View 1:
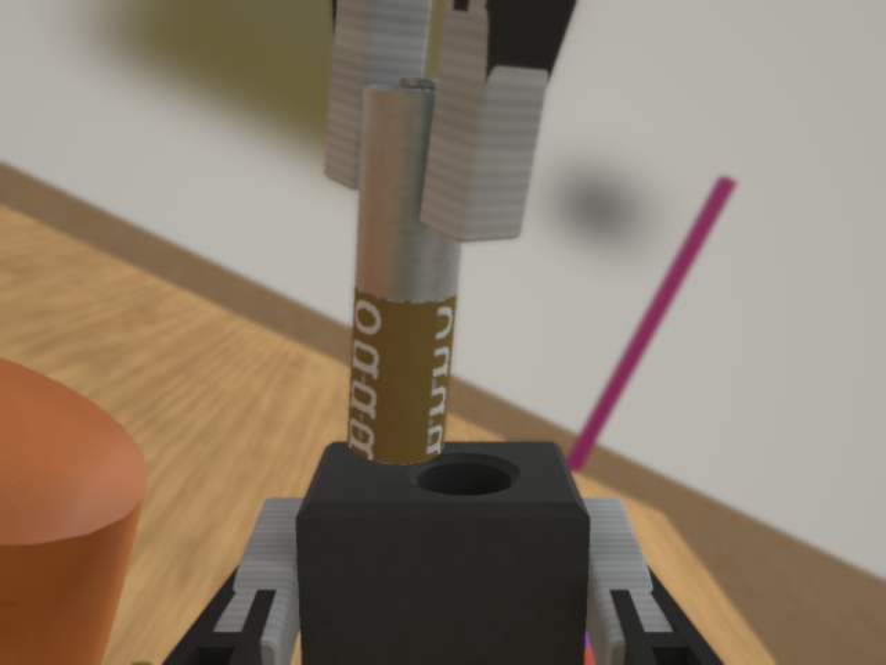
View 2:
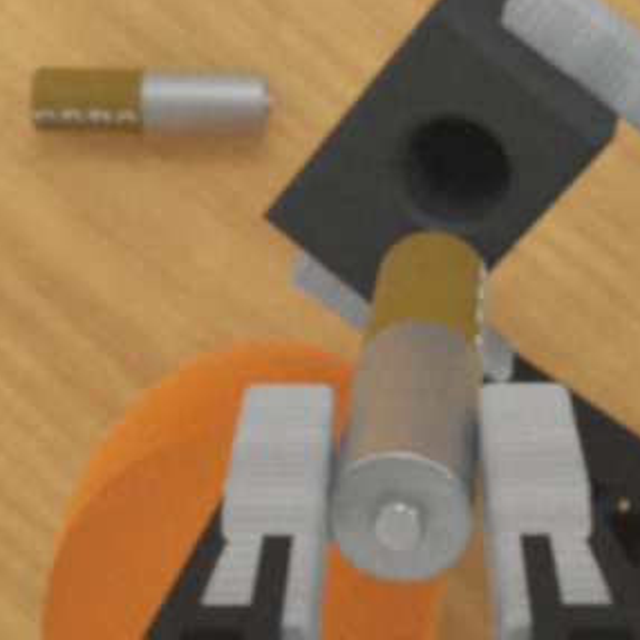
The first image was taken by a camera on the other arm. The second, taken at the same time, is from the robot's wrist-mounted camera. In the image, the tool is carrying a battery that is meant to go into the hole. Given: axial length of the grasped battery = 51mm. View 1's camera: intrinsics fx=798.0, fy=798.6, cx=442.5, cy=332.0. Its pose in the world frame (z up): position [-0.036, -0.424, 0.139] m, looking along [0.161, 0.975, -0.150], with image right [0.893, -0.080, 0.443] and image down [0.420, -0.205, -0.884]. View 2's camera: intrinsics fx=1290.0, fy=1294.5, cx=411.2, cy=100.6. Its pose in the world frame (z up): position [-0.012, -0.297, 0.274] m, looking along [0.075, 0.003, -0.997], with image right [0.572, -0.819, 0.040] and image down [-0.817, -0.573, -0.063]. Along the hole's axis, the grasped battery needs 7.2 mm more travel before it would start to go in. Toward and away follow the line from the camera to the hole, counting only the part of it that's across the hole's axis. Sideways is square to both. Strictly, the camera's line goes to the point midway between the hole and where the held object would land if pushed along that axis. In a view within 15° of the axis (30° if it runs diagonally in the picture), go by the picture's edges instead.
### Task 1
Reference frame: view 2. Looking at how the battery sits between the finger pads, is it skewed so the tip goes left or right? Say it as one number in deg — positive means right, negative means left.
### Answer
5
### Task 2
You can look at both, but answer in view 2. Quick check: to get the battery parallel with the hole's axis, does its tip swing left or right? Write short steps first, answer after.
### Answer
Tip at (433, 281)
50 mm back along its center line: (398, 521)
If it were straight, that would be at (326, 511)
The difference has a component of 68.6 px right
At about 10.66 px/mm, that's 68.6 / 10.66 = 6.4 mm
Its back end leans asin(6.4 / 50) = 7° that way, so its tip points left
So: Right
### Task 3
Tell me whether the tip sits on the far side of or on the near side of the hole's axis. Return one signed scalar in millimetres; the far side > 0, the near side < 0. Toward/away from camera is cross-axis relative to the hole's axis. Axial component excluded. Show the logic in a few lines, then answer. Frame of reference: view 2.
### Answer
View 2: tip at (433, 281), hole at (452, 175)
View 1: tip at (395, 443), hole at (464, 472)
Let g be the gap along the axis, d the offset away from view 2's camera, and s the offset to the right in view 2
s ≈ 3.9 mm
In view 2 it looks 13.4 mm out along the axis: 0.41 g + 0.91 d - 0.03 s = 13.4
In view 1 it looks 4.1 mm out along the axis: 0.93 g - 0.1 d - 0.36 s = 4.1
Solving: g = 7.2 mm, d = 11.6 mm
So: 11.6
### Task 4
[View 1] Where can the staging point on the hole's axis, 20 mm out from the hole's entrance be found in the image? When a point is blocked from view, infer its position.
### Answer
(464, 348)
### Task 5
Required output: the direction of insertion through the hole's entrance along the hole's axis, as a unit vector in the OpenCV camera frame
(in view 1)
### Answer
[0.00, 0.98, 0.21]
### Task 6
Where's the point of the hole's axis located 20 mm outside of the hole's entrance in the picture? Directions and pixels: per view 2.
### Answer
(420, 236)
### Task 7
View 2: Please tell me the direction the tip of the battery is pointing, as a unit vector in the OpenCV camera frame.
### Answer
[0.08, -0.32, 0.94]
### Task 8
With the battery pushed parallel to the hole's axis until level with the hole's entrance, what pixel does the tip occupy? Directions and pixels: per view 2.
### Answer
(444, 258)
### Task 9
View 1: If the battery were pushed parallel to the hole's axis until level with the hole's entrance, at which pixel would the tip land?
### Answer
(396, 489)
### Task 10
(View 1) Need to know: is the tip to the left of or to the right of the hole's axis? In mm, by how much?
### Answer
10.4 mm left
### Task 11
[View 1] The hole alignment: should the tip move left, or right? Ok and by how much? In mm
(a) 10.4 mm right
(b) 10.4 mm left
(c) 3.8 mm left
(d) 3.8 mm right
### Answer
a
